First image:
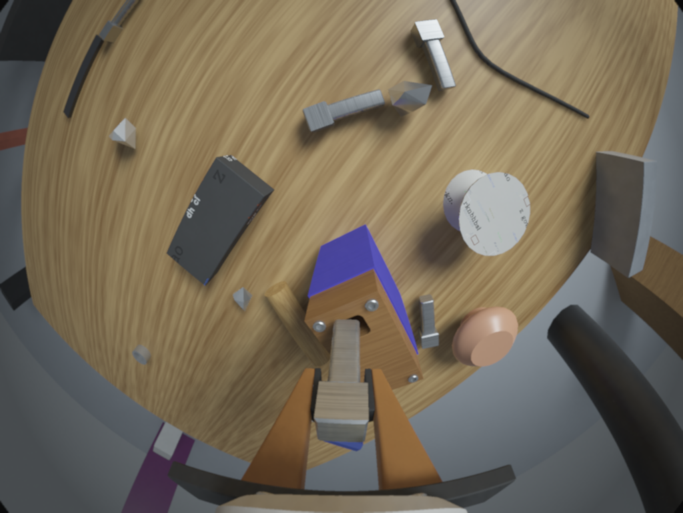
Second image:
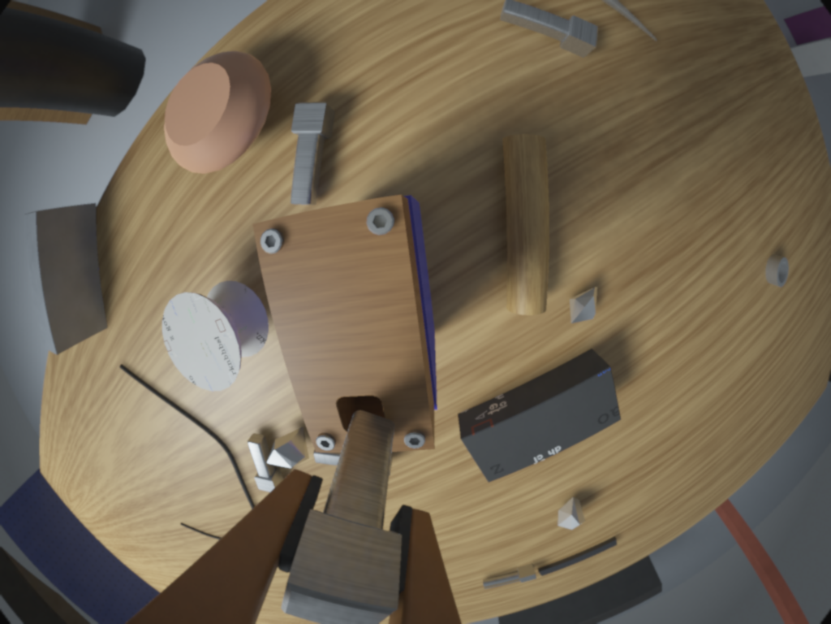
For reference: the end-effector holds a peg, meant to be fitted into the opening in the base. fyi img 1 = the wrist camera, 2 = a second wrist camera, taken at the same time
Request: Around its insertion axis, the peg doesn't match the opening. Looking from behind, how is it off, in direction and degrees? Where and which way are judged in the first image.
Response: Clockwise by 27.9°

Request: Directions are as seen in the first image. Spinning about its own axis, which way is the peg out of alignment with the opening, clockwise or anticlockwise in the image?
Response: It's out clockwise.
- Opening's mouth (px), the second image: (361, 415)
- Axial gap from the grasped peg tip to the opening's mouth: 2 mm

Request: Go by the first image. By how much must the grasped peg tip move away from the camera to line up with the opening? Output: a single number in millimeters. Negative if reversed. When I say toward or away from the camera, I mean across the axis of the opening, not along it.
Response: 2
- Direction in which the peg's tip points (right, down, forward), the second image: [0.01, -0.29, 0.96]
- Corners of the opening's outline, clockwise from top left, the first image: (335, 323), (360, 313), (372, 332), (348, 341)
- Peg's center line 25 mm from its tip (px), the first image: (344, 367)
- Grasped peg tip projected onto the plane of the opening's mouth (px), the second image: (371, 424)
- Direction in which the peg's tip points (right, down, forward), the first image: [0.05, -0.43, 0.90]
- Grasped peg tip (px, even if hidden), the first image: (346, 328)
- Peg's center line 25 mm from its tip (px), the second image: (356, 493)
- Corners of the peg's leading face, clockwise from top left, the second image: (357, 409), (394, 421), (382, 447), (348, 436)
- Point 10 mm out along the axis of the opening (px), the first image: (354, 341)

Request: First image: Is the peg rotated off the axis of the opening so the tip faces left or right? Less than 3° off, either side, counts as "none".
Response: none

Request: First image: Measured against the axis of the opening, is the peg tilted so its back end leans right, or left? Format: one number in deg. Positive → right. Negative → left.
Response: -1.3

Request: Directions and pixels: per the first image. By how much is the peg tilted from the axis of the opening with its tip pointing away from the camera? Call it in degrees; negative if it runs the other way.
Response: -1.7
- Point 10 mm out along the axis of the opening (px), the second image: (354, 437)
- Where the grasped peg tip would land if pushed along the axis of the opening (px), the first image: (346, 325)
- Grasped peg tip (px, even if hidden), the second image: (370, 429)
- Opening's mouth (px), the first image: (354, 328)
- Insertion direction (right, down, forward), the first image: [0.03, -0.41, 0.91]
